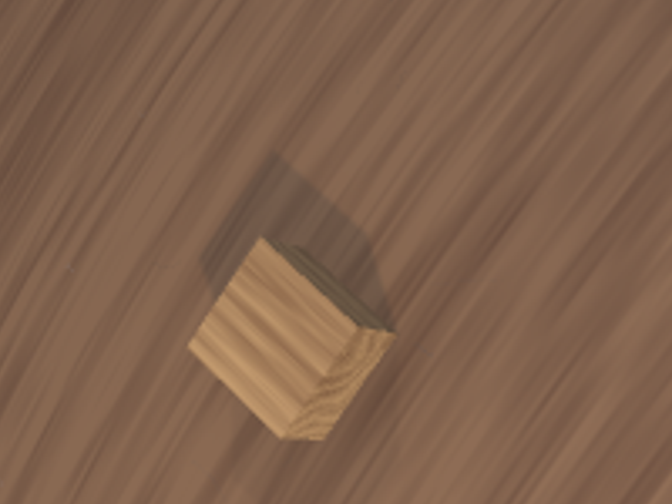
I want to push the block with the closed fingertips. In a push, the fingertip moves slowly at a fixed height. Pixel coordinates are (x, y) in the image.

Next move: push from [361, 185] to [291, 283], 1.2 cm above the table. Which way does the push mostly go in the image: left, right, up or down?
down

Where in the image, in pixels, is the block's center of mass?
[291, 339]

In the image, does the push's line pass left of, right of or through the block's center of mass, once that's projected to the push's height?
Left of it

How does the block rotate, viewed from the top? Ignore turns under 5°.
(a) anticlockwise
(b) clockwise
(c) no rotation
a
